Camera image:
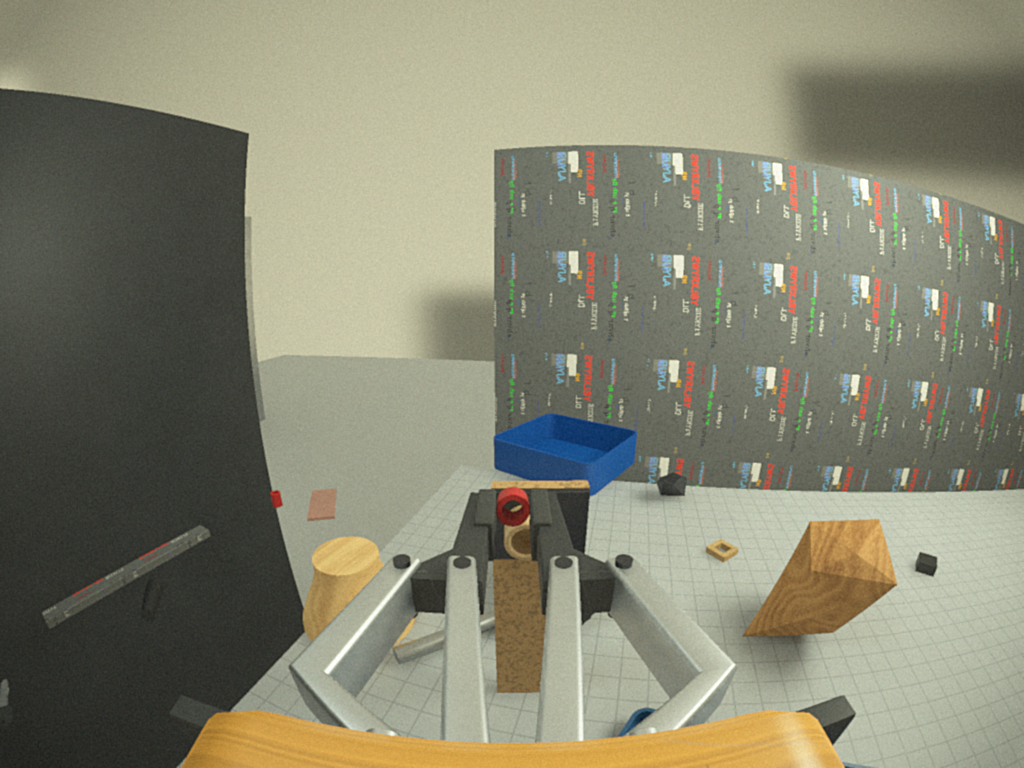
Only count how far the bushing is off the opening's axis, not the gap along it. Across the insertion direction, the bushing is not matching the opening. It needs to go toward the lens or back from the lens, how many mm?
Back from the lens, 20.2 mm.
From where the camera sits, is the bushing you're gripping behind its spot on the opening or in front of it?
In front
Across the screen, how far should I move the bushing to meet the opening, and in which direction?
4.8 mm to the right
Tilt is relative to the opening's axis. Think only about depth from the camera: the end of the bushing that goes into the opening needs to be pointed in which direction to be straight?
Toward the camera
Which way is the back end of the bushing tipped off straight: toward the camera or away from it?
The back end is tipped toward the camera.
